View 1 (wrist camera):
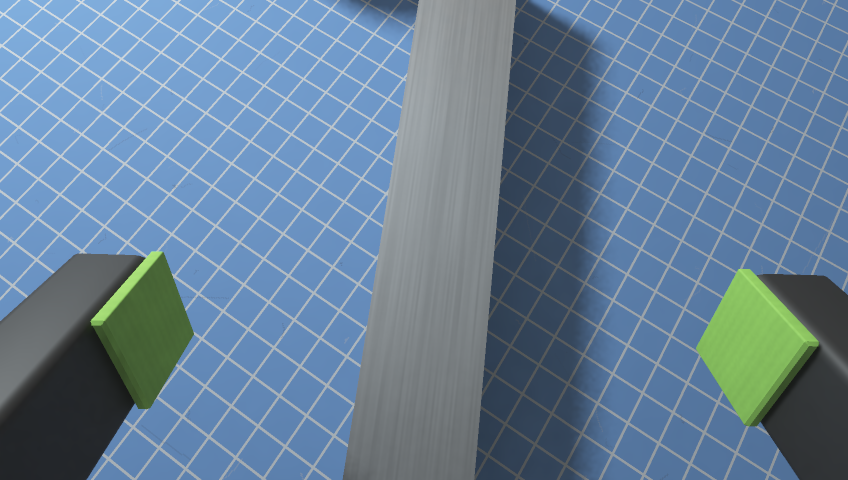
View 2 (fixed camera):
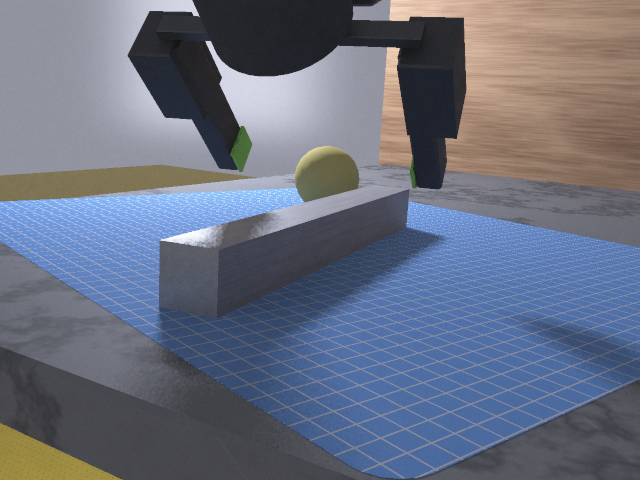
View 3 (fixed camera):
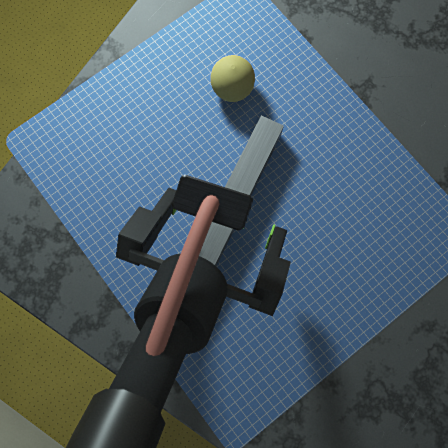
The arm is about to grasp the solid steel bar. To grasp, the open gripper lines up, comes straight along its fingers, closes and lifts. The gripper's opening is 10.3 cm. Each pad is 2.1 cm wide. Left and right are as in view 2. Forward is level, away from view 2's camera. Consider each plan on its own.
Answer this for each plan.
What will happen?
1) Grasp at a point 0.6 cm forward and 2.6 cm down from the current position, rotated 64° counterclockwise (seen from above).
A finger hits the solid steel bar on the way in.
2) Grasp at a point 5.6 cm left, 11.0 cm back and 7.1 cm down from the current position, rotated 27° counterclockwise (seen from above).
A finger hits the table on the way in.
